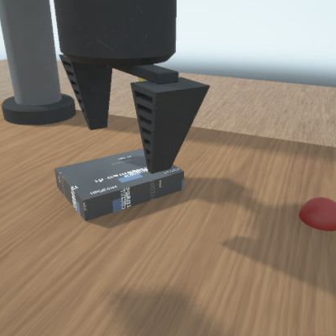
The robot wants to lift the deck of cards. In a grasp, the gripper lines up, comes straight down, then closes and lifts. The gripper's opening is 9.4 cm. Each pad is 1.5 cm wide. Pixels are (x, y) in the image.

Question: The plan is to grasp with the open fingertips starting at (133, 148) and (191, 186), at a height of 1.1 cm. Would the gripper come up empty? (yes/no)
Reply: no
